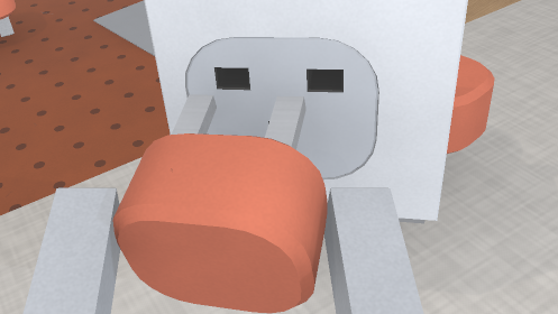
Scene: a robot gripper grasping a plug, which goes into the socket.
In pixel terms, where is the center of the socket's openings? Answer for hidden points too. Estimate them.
(279, 113)
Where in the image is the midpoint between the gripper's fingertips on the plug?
(223, 204)
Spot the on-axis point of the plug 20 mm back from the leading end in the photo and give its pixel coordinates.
(233, 190)
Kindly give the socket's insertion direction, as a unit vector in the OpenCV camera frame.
[0.22, -0.59, 0.78]
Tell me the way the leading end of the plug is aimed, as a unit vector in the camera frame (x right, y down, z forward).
[0.26, -0.71, 0.66]
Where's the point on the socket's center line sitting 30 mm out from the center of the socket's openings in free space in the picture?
(258, 194)
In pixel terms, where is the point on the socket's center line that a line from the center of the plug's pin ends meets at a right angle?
(278, 117)
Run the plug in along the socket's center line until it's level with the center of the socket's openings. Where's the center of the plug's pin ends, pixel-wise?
(255, 124)
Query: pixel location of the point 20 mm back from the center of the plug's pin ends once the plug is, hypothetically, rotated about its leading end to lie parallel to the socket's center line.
(237, 180)
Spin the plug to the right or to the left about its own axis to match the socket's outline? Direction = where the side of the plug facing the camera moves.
Right
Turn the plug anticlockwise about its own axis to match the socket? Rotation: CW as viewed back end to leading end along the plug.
No
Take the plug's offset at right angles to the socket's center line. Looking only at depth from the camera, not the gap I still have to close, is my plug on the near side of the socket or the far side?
It's on the far side.
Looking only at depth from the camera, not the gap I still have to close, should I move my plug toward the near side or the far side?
Toward the near side.
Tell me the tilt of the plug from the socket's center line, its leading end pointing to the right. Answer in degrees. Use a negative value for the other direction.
1
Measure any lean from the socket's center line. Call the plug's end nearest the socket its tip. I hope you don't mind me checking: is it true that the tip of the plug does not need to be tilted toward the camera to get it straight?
Yes
